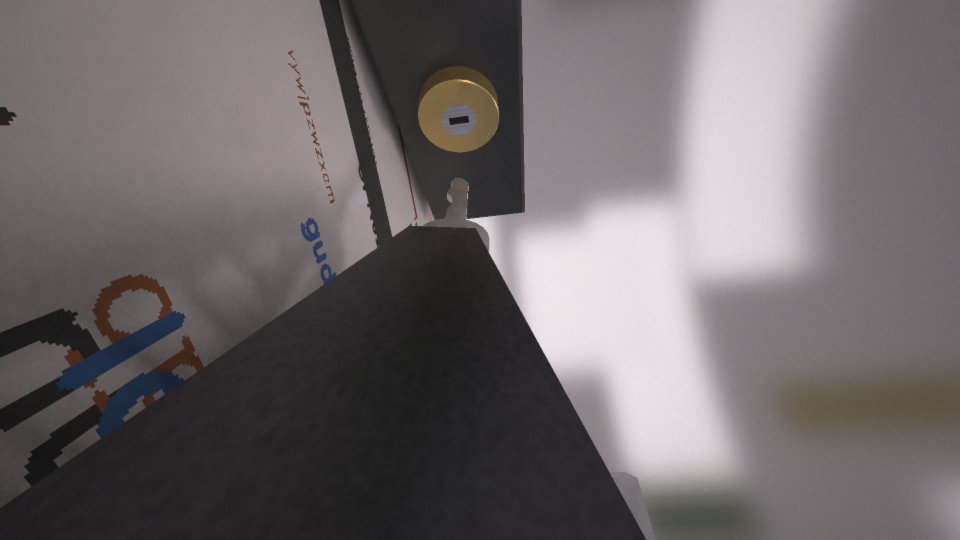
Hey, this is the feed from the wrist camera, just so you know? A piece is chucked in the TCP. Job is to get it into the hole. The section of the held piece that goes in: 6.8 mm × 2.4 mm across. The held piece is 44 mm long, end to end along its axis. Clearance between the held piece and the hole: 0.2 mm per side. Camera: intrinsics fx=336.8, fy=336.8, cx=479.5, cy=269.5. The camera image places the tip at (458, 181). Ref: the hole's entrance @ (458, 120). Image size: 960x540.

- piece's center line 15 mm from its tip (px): (455, 205)
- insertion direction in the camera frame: [-0.04, -0.86, 0.51]
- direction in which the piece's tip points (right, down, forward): [0.01, -0.68, 0.73]
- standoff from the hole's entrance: 27.2 mm
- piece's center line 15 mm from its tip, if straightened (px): (459, 215)
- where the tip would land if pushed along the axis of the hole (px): (457, 128)

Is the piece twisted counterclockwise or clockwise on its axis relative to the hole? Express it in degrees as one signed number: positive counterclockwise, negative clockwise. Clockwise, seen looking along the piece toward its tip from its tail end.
-9.6

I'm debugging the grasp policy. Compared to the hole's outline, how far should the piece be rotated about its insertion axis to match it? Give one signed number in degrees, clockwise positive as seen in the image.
-9.6°

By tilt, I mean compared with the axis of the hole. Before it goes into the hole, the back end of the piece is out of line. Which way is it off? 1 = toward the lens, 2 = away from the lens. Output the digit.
1

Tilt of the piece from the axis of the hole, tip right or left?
right

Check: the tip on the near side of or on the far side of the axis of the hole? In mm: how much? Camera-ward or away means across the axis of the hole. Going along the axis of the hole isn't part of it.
3.6 mm to the far side

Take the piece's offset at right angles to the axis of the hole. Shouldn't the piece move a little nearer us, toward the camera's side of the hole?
Yes
